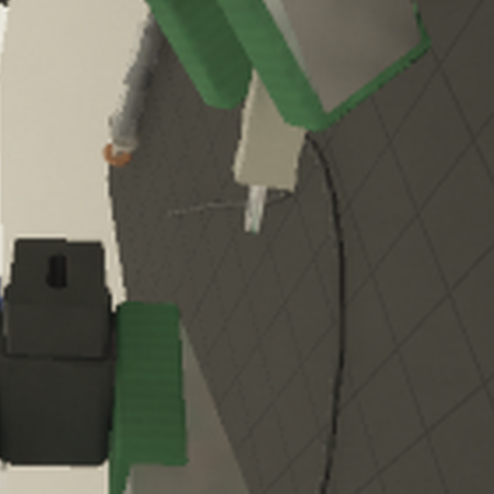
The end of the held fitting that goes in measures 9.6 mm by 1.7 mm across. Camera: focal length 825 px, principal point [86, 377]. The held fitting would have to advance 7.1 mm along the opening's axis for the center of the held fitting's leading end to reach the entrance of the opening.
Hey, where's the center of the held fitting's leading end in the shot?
[252, 226]
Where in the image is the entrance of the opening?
[58, 269]
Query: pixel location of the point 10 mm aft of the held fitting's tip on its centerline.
[268, 146]
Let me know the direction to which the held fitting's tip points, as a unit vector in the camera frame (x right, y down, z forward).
[-0.12, 0.92, 0.36]
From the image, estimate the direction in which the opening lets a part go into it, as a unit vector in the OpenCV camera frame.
[-0.05, 0.84, 0.54]
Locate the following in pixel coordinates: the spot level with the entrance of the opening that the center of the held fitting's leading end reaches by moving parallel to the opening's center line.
[243, 276]
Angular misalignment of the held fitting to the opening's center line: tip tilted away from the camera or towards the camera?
Towards
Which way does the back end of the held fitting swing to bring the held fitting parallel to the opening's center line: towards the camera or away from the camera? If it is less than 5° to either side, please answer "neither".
Towards
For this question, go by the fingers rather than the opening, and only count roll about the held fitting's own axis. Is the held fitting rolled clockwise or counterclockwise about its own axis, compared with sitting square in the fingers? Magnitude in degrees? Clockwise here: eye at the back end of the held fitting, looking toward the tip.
Clockwise, 21°
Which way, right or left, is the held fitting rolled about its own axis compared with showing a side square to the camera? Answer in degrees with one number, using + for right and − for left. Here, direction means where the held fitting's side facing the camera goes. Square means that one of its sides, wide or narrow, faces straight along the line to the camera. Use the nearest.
5
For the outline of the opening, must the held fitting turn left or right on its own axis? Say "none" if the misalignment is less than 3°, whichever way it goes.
Right
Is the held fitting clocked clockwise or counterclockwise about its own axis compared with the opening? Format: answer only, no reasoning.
Clockwise
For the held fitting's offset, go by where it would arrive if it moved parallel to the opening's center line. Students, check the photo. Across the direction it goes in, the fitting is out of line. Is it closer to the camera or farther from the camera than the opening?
Farther
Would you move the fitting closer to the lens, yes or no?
Yes
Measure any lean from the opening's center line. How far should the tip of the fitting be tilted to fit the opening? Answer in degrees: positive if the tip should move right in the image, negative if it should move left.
+3°
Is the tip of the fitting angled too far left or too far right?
Too far left
